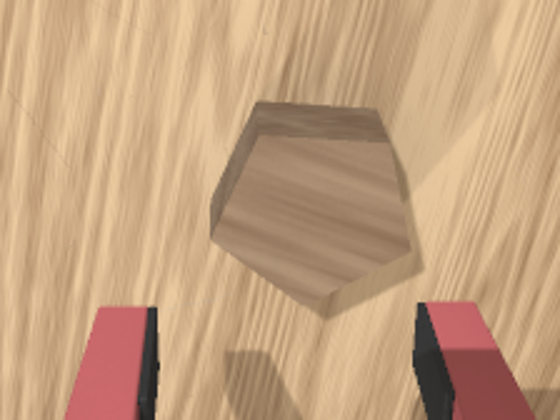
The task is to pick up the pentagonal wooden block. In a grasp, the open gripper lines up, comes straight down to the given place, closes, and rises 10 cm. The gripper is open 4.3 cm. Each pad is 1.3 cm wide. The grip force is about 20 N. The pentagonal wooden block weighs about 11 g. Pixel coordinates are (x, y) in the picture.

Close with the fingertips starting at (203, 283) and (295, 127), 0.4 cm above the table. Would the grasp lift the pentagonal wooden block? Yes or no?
No
